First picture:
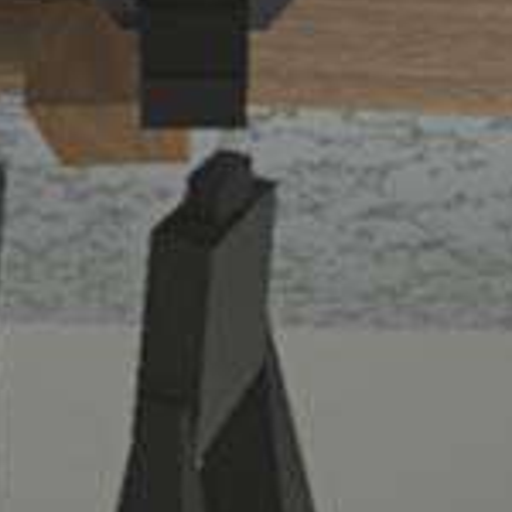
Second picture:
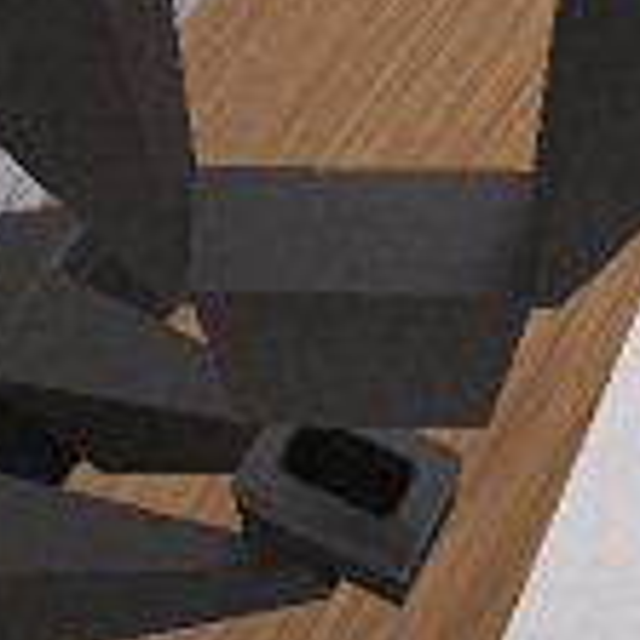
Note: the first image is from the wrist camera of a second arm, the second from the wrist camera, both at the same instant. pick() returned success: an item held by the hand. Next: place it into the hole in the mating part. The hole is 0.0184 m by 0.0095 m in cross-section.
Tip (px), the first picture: (221, 165)
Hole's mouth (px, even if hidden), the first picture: (195, 102)
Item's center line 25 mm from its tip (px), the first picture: (212, 272)
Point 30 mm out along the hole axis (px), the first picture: (195, 238)
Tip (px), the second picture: (364, 401)
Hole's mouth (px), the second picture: (347, 466)
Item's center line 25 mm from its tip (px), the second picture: (363, 337)
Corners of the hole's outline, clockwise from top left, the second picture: (307, 414), (417, 466), (389, 520), (277, 467)
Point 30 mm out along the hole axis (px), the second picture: (344, 384)
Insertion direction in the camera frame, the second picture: [0.00, 0.46, 0.89]
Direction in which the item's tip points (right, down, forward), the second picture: [0.00, 0.39, 0.92]
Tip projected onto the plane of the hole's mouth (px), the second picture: (364, 438)
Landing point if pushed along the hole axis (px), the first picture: (221, 101)
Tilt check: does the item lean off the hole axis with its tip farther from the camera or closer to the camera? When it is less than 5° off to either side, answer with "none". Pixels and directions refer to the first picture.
none
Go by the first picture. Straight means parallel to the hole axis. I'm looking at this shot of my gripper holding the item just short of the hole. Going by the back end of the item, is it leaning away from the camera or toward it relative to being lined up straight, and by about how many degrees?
Away from the camera, 2°
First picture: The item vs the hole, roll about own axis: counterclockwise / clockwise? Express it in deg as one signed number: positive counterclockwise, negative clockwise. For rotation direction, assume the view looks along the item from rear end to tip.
26
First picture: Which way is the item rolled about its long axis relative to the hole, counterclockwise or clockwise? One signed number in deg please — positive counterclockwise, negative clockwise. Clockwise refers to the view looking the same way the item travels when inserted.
26
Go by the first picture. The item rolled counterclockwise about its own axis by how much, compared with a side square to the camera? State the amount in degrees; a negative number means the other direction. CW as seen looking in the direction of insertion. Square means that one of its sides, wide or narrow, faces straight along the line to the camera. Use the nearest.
23
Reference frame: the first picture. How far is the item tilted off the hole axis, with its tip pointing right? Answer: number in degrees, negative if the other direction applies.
4
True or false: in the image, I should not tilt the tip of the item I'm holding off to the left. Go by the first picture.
False
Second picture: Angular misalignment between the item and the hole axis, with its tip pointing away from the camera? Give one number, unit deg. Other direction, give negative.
5
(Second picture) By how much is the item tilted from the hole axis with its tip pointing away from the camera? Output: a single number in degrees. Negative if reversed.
5
